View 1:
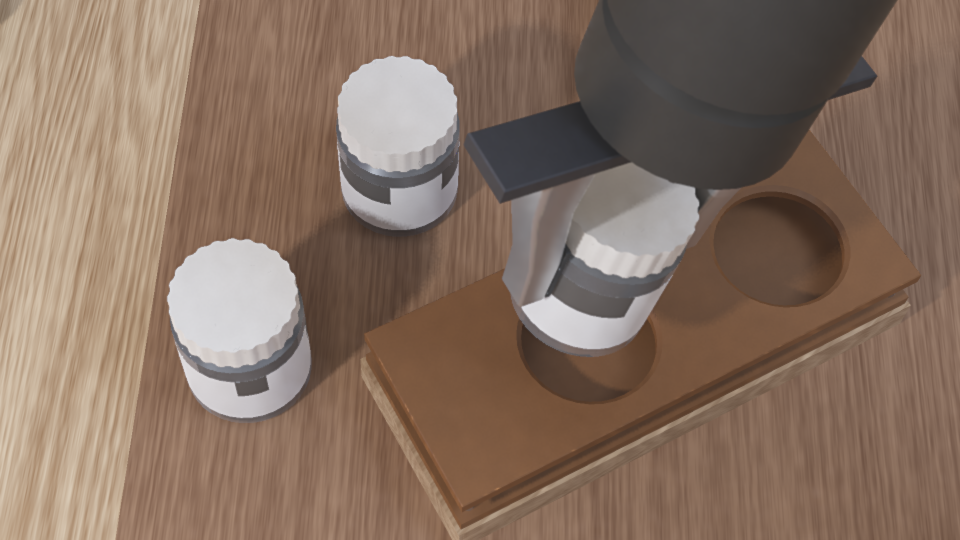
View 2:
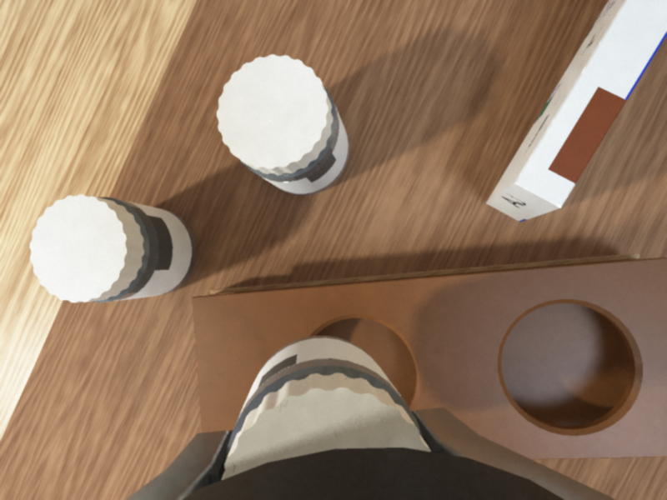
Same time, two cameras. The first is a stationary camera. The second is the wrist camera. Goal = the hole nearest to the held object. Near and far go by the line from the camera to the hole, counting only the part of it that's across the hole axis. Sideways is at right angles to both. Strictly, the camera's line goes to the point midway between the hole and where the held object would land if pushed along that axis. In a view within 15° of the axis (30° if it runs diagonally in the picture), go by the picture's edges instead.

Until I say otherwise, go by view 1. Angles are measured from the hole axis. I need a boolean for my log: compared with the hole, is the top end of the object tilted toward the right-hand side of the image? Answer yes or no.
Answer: yes
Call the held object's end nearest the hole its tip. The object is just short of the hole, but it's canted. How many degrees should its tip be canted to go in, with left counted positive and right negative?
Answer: -10°
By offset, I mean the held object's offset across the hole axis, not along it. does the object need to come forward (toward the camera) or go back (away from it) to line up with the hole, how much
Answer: back, 5.2 mm
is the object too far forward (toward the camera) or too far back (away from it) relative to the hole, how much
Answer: too far forward, 5.2 mm
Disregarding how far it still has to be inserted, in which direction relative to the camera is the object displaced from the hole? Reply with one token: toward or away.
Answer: toward
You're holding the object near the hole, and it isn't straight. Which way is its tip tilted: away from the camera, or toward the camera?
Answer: toward
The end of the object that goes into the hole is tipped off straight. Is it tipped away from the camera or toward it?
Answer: toward
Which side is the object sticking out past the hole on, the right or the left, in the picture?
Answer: left
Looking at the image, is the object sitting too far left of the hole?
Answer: Yes
